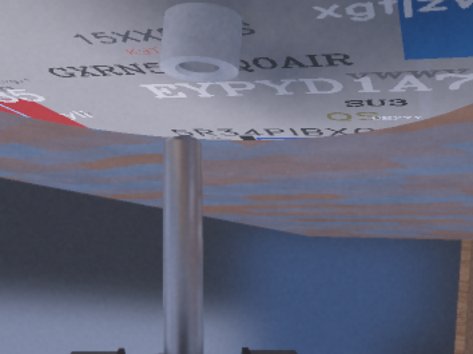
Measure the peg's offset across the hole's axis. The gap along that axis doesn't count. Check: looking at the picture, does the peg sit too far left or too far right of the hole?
Too far left
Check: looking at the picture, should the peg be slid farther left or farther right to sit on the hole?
Farther right
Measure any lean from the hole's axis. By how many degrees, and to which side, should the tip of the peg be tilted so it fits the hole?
5.1° to the right
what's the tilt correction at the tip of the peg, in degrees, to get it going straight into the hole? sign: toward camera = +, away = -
+2.0°
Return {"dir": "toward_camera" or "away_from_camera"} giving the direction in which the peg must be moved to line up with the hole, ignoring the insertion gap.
{"dir": "away_from_camera"}
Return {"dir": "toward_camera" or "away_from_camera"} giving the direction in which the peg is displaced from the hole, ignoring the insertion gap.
{"dir": "toward_camera"}
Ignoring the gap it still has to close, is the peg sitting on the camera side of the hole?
Yes
